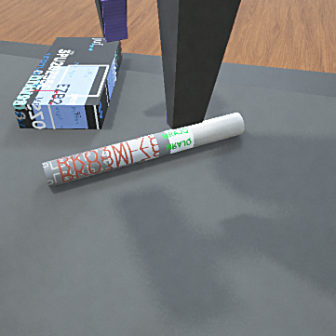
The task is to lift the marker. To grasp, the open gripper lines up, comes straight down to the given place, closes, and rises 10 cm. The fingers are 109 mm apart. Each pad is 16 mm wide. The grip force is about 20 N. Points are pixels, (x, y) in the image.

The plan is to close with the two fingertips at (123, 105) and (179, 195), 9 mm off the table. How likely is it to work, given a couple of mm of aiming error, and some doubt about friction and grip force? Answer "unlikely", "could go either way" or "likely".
could go either way
